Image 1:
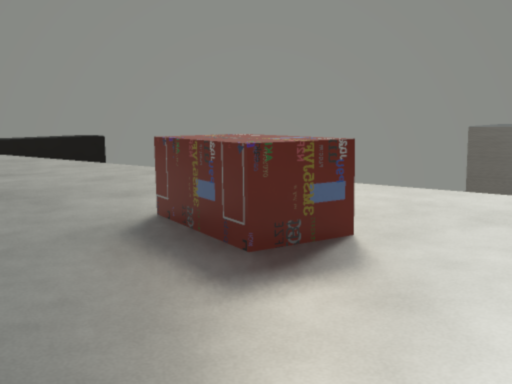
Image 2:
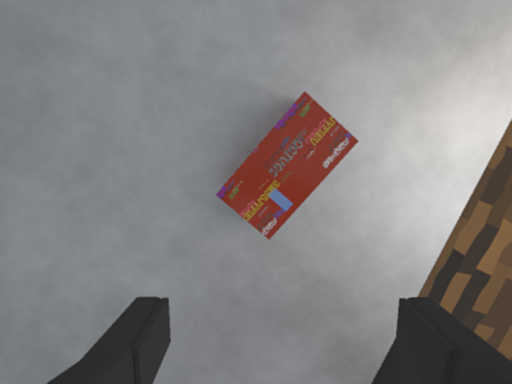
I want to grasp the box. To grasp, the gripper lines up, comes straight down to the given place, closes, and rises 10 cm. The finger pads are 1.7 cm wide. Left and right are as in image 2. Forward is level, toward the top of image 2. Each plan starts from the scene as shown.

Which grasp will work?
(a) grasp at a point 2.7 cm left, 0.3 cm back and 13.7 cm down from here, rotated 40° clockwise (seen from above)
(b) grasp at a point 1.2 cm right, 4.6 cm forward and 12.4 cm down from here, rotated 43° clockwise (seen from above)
(b)

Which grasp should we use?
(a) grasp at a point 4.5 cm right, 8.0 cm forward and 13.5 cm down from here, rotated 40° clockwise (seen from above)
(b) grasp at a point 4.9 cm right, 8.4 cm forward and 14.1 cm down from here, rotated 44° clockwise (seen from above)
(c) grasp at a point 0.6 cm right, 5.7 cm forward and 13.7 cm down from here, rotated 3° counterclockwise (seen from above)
(a)

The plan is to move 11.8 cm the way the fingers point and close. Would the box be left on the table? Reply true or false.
true

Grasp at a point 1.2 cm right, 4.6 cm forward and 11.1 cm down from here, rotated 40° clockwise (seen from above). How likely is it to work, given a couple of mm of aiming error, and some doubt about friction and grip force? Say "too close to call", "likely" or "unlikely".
too close to call

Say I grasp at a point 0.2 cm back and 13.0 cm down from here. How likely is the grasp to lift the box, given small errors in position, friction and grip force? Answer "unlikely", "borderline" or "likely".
unlikely

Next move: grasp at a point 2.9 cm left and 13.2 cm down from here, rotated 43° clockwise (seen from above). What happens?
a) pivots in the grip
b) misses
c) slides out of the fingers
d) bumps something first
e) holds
b

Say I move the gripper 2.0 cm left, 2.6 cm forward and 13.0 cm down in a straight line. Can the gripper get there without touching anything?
No

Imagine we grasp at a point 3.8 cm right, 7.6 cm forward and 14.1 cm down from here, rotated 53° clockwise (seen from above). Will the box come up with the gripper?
Yes.

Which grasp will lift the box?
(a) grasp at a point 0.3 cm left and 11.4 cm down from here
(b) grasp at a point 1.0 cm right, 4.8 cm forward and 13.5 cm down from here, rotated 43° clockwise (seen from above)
(b)

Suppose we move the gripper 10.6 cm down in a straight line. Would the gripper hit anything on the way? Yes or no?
No

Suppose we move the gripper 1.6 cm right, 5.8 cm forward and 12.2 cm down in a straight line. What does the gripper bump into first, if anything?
The box
